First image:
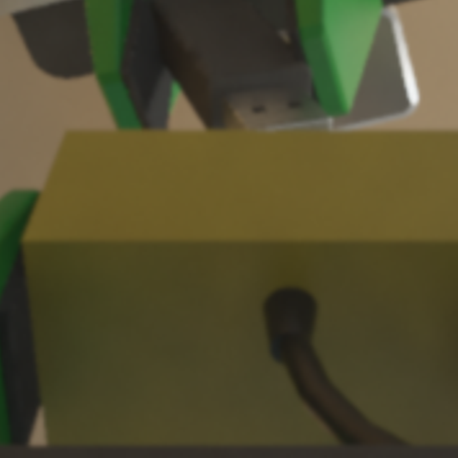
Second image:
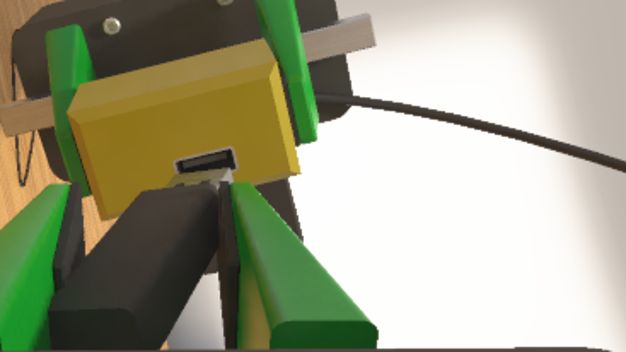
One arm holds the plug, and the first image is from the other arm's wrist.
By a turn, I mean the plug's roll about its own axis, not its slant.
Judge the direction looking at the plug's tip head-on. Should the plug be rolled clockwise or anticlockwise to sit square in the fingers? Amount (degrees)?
17.3° anticlockwise
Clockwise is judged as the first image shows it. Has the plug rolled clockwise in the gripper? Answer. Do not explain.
Yes
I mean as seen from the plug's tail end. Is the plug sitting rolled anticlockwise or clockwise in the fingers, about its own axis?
Anticlockwise
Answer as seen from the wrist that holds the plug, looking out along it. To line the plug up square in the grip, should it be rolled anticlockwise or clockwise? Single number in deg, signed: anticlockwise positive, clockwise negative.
-17.3
